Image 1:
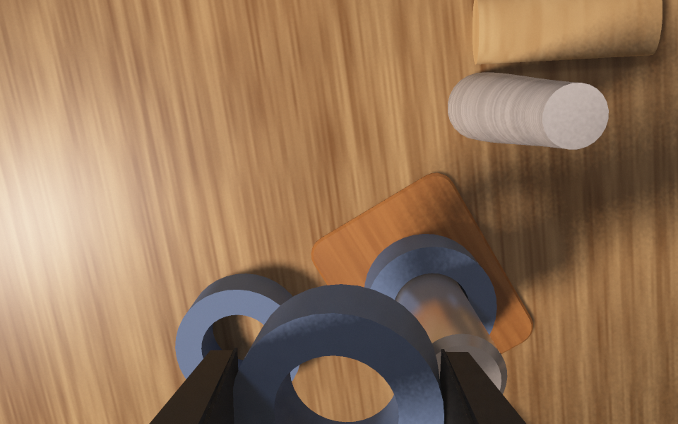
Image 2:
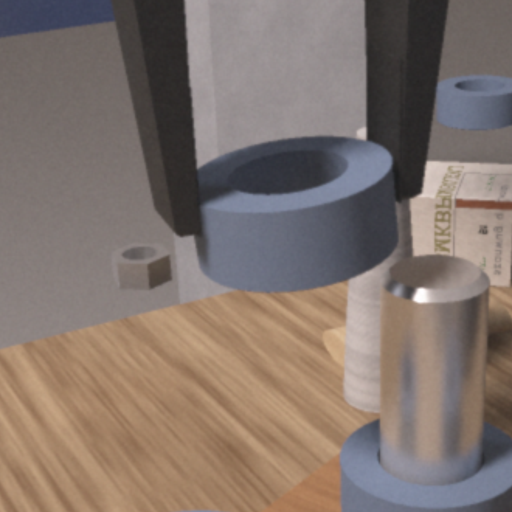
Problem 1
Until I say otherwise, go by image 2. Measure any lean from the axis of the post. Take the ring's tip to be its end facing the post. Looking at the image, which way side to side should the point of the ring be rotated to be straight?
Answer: Left

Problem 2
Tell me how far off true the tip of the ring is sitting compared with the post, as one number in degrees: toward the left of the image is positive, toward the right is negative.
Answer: -5.2°

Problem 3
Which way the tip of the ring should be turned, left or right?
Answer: It should be turned to the left.

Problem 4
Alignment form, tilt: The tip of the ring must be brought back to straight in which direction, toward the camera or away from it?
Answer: The tip must be brought back 2.2° toward the camera.

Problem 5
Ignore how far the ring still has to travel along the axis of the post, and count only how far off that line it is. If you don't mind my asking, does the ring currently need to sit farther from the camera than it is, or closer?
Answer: farther

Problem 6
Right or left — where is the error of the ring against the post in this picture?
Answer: Left
